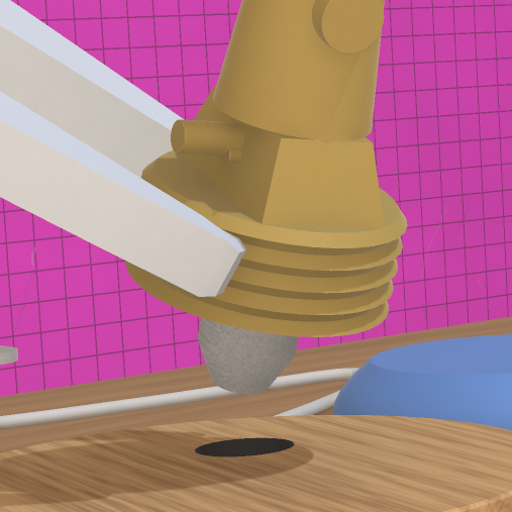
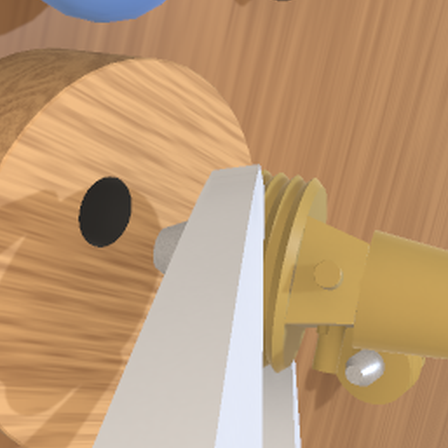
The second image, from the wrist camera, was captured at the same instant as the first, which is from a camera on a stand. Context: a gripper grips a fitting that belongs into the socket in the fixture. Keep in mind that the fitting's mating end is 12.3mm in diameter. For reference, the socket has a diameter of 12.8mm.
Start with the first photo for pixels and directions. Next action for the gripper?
Swing the fitting's tail end 13° to the left and 14° away from the viewer, pivoting on its tip. Shift the fitting 7 mm away from the viewer. Then guide it straight in.
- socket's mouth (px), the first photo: (244,447)
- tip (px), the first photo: (239,382)
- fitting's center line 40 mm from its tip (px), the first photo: (299,79)
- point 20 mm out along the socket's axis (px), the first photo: (235,293)
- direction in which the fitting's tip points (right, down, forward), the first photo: [-0.22, 0.92, 0.32]
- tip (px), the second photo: (161,248)
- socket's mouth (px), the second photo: (106,212)
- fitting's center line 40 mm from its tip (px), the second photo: (391,294)
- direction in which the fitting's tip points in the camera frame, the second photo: [-0.94, -0.19, 0.28]
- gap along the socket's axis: 10 mm
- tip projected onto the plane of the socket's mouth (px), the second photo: (122,235)
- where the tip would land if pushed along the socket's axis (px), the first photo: (243,456)
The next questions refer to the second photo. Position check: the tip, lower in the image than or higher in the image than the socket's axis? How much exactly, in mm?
lower, 3 mm
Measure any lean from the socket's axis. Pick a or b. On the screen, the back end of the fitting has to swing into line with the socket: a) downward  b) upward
a
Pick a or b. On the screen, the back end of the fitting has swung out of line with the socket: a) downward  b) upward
b
